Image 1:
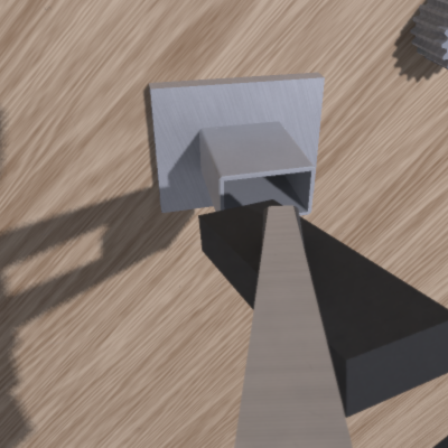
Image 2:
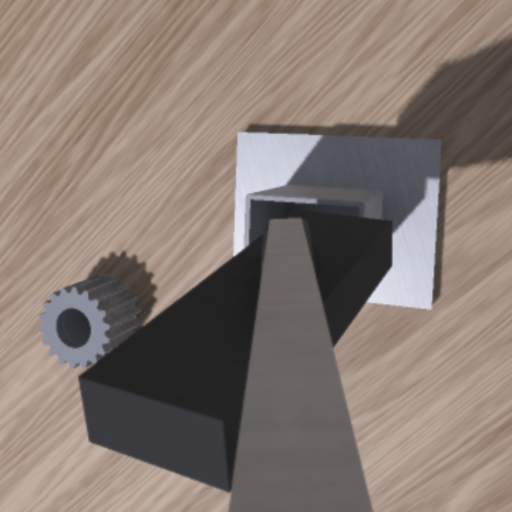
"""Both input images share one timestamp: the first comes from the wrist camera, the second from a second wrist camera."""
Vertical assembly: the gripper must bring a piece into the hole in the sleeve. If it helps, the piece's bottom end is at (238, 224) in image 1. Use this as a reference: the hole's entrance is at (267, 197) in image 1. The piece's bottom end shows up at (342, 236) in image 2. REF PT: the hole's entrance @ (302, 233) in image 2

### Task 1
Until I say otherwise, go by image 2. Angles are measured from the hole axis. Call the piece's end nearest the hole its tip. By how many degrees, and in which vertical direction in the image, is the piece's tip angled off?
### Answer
13.5° up
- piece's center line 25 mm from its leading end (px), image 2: (302, 277)
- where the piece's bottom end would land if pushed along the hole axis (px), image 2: (349, 231)
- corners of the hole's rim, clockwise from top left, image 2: (250, 199), (359, 206), (356, 269), (248, 258)
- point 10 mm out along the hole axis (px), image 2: (292, 238)
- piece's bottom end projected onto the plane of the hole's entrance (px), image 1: (230, 206)
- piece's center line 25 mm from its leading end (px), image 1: (272, 253)
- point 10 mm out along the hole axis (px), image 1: (276, 212)
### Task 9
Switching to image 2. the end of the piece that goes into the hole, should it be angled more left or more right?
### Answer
left
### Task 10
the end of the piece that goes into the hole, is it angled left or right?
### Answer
right
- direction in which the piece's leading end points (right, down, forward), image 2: [0.46, -0.29, 0.84]
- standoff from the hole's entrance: 10.9 mm
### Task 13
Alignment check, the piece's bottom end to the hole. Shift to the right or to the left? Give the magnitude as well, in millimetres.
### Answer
13.3 mm left
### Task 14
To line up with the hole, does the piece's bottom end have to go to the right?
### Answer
no
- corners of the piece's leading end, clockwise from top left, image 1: (198, 215), (272, 199), (274, 232), (201, 250)
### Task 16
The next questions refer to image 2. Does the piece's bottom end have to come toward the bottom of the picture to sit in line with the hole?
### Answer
yes
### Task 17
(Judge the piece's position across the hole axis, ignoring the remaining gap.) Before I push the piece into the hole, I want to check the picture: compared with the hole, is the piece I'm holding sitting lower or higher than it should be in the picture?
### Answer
higher
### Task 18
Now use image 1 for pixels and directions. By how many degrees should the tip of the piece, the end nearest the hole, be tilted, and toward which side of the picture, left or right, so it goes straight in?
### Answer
14.2° to the right
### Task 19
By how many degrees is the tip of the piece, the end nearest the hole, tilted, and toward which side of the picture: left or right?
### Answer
14.2° to the left
